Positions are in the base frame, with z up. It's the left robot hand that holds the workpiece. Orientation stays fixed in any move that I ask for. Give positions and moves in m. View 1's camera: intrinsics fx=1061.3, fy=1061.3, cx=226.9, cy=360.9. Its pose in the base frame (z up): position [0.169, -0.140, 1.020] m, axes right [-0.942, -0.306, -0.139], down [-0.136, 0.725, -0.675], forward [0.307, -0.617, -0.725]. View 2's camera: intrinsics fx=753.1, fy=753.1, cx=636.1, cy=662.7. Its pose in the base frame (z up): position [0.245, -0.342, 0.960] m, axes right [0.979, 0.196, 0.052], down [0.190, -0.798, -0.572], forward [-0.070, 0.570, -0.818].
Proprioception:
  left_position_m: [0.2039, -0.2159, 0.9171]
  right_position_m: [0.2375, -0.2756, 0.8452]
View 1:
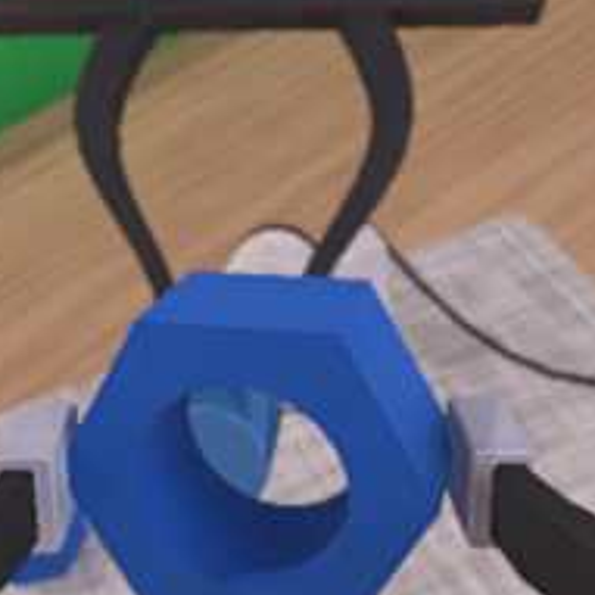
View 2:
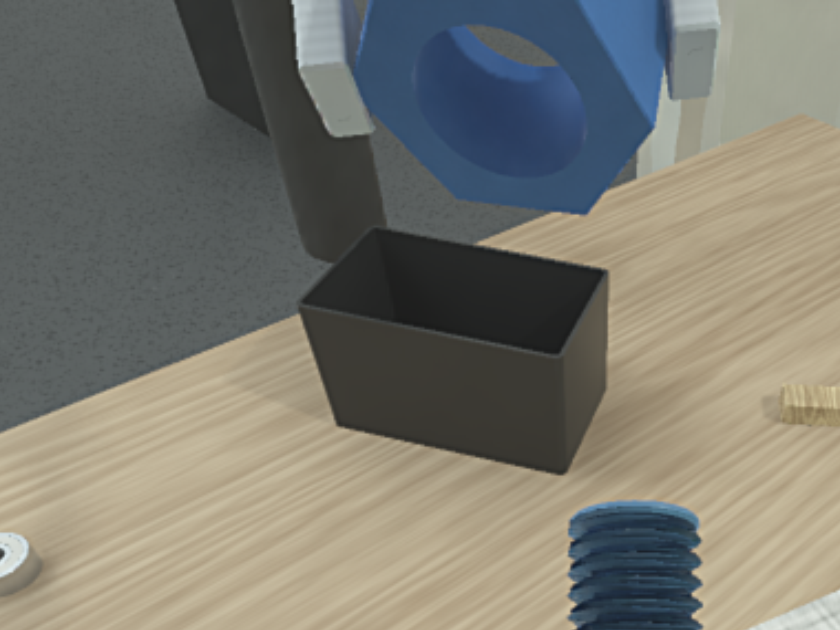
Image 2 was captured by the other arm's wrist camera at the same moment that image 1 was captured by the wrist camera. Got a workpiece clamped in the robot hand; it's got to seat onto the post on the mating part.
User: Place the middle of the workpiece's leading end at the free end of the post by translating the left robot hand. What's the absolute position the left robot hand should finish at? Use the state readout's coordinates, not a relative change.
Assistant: [0.2310, -0.2410, 0.8667]
